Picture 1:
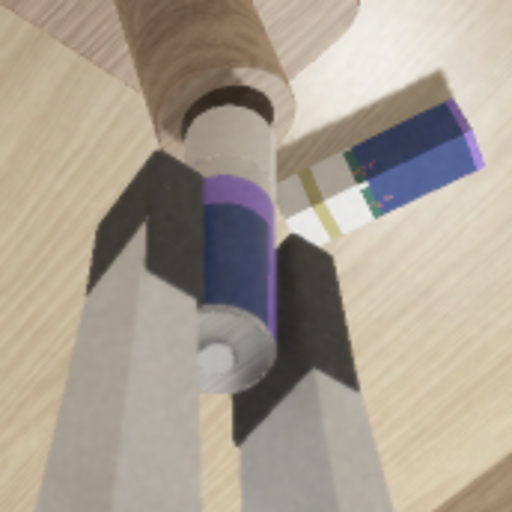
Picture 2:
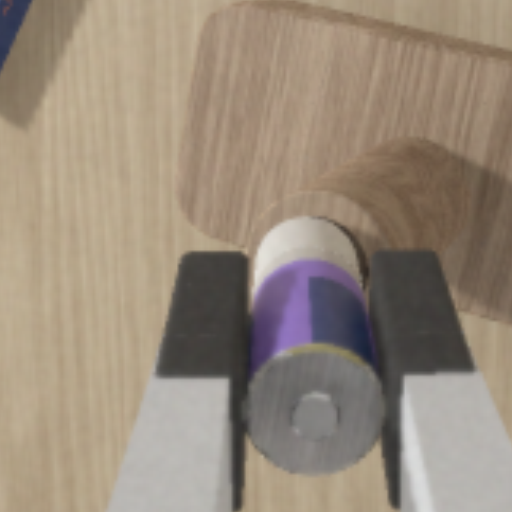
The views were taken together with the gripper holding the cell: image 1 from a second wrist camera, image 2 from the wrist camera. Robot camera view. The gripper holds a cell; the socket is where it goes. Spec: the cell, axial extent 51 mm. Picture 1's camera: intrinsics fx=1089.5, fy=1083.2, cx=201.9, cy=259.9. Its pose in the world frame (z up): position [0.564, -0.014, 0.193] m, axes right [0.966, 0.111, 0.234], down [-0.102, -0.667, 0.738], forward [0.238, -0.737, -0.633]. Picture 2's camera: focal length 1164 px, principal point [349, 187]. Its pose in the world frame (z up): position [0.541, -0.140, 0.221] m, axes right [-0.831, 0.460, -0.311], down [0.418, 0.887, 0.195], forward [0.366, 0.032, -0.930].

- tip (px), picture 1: [230, 144]
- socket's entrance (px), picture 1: [227, 123]
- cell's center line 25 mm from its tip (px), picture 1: [224, 234]
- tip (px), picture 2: [306, 265]
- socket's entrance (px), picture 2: [317, 268]
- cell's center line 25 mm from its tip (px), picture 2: [310, 326]
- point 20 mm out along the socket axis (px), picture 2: [265, 308]
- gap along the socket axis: 3.5 mm
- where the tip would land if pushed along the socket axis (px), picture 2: [314, 258]
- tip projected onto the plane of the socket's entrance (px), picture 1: [224, 129]
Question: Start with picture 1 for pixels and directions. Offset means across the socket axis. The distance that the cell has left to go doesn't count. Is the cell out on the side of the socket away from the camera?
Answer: Yes
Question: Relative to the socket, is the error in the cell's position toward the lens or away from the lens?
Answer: Away from the lens
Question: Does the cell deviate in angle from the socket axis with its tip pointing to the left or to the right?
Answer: right
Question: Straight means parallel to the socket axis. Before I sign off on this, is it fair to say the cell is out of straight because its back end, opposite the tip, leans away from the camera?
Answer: No
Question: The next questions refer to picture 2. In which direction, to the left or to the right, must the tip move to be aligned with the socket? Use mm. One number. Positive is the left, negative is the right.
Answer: -0.5
